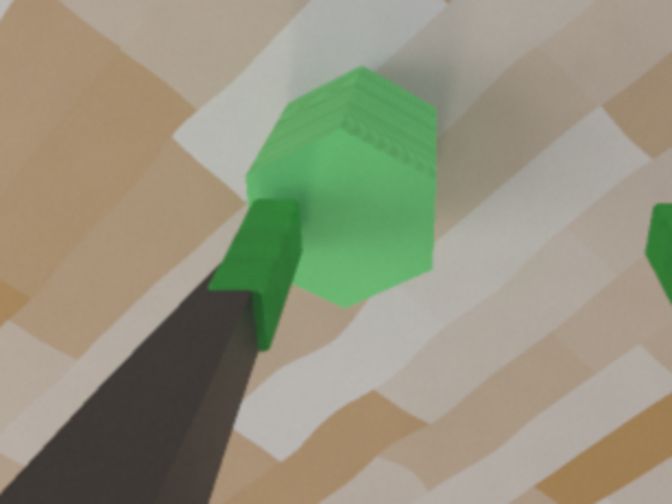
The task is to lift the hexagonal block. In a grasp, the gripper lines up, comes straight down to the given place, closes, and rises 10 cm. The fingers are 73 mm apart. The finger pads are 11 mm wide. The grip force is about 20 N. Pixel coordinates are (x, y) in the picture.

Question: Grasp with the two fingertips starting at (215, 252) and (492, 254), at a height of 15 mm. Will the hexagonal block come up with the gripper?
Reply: No.
